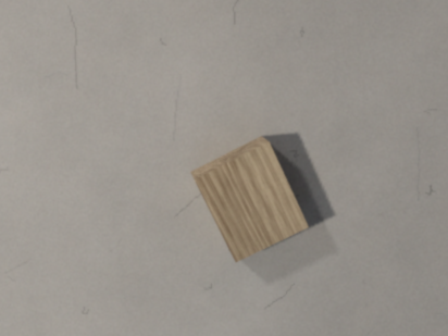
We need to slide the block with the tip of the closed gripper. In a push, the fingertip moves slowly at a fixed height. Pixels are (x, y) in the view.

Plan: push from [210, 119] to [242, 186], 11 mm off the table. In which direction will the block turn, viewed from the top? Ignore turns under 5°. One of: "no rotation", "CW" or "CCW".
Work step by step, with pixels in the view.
In the view, it goes mostly down.
The center of mass is at [248, 199].
The push's line passes through the center of mass.
Pushing down, through the center of mass, slides it with almost no turn.
Answer: no rotation
